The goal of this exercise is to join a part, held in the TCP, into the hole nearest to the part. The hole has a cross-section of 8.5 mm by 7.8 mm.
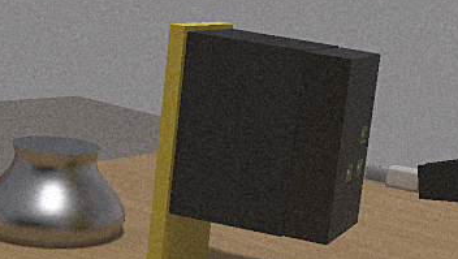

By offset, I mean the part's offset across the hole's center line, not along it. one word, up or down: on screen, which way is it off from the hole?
up
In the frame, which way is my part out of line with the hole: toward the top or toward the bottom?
top
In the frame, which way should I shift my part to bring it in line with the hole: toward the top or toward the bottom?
bottom
